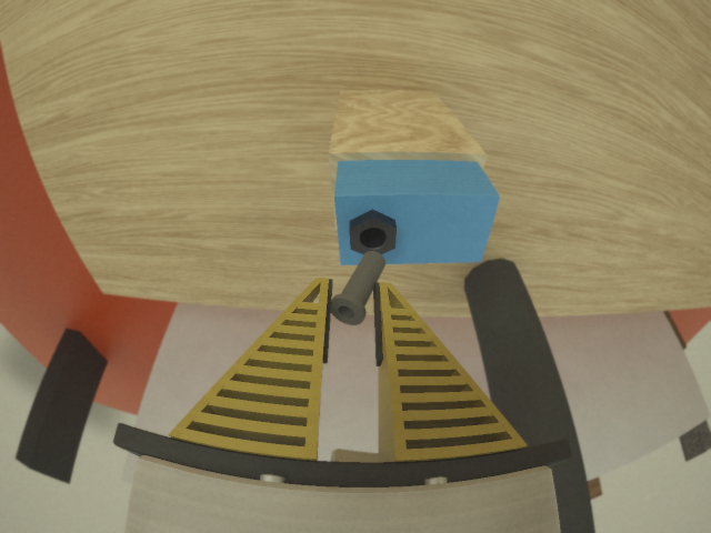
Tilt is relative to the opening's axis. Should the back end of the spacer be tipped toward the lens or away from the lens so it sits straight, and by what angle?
Away from the lens, 6°
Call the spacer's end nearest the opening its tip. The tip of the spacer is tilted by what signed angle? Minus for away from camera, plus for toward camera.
-6°
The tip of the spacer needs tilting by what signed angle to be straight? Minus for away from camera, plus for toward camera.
+6°
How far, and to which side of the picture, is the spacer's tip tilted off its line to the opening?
21° to the right
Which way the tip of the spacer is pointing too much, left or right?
It points too much to the right.
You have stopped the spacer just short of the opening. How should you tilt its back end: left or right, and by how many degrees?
Right, 21°
